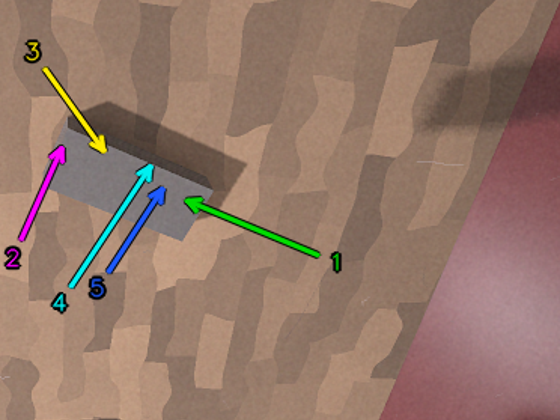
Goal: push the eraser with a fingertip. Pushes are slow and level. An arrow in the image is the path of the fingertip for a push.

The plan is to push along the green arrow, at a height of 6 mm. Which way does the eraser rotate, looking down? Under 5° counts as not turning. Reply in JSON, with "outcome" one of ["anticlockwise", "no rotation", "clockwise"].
{"outcome": "no rotation"}
